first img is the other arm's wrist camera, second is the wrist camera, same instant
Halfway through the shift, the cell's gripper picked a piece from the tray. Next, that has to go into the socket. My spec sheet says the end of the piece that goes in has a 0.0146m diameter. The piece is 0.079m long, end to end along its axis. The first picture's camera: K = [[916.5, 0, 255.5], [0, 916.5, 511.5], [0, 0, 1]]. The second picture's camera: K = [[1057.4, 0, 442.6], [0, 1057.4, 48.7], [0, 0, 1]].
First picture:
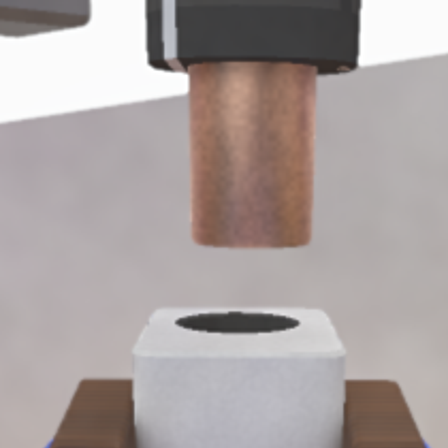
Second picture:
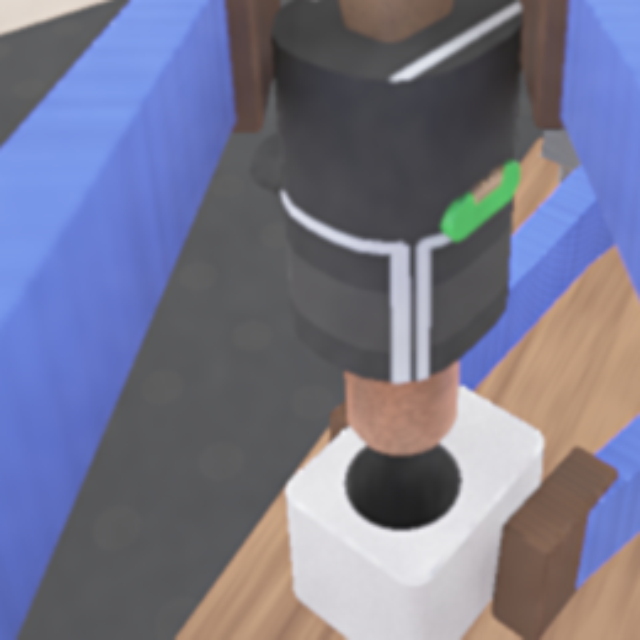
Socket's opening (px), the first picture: (237, 322)
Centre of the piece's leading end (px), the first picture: (251, 242)
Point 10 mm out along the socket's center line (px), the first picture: (237, 240)
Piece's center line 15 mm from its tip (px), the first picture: (252, 107)
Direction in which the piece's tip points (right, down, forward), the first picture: [-0.01, 0.93, 0.37]
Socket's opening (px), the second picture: (403, 480)
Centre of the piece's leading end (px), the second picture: (402, 412)
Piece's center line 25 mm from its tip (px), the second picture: (401, 262)
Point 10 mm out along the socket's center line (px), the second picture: (402, 426)
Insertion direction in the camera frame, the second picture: [-0.01, 0.88, 0.47]
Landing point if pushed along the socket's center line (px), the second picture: (403, 464)
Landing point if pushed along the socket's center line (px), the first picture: (250, 325)
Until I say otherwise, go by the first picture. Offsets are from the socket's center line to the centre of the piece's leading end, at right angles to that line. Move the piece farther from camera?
Yes
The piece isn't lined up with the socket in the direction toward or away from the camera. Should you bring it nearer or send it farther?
Farther
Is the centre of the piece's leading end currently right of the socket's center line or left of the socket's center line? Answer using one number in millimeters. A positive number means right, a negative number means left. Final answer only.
+2
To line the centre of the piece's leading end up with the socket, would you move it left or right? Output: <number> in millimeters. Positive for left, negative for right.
+2
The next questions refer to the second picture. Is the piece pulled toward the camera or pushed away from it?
pushed
